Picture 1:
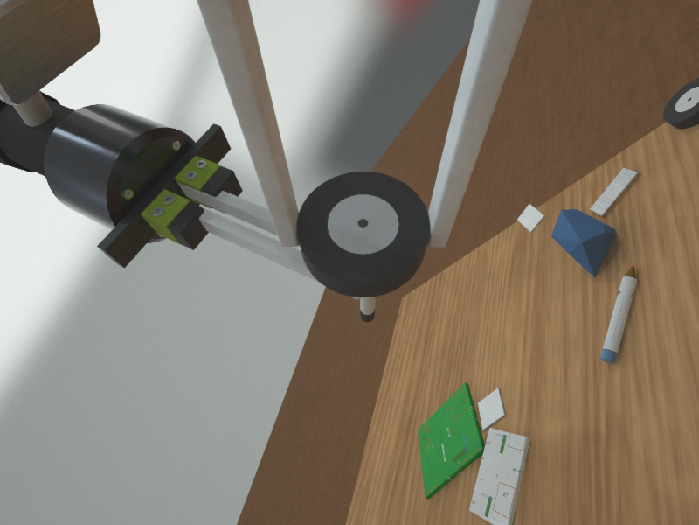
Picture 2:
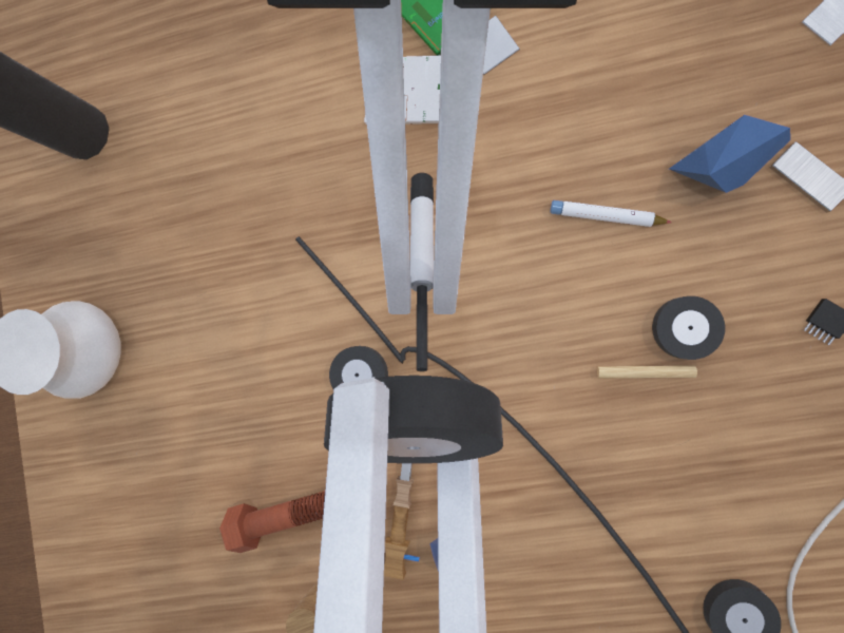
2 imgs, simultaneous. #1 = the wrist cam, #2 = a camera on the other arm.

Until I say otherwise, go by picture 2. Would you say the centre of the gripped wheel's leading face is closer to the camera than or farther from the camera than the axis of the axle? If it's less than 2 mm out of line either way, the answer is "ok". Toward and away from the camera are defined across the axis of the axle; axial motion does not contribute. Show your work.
Picture 2: leading end at x=414, y=402, axle at x=422, y=369
Picture 1: leading end at x=362, y=241, axle at x=369, y=252
Let g be the gap along the axis, d the offset away from picture 2's camera, and s the offset to the right in picture 2
s ≈ -2.1 mm
In picture 2 it looks 8.6 mm out along the axis: 0.94 g + 0.35 d = 8.6
In picture 1 it looks -2.3 mm across the axis (right is positive): 0.9 d + 0.44 s = -2.3
Solving: g = 9.7 mm, d = -1.5 mm
Answer: ok
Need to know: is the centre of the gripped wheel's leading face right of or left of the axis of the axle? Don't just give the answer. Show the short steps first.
Leading end at x=414, y=402, axle at x=422, y=369
Gap along the axis ≈ 9.8 mm
Pushed straight on, it lands at x=414, y=367
Its miss has a component of 7.7 px left
Scale that way ≈ 3.68 px/mm
Offset = 7.7 / 3.68 = 2.1 mm
Answer: Left
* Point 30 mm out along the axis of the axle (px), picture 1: x=370, y=204
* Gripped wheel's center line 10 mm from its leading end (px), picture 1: x=363, y=225
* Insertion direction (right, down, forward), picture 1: [0.03, 0.47, 0.88]
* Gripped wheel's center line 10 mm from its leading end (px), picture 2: x=413, y=441
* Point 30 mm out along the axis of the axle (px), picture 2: x=422, y=484
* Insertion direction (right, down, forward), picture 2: [0.00, -0.90, 0.44]
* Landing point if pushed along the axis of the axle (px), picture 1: x=362, y=254
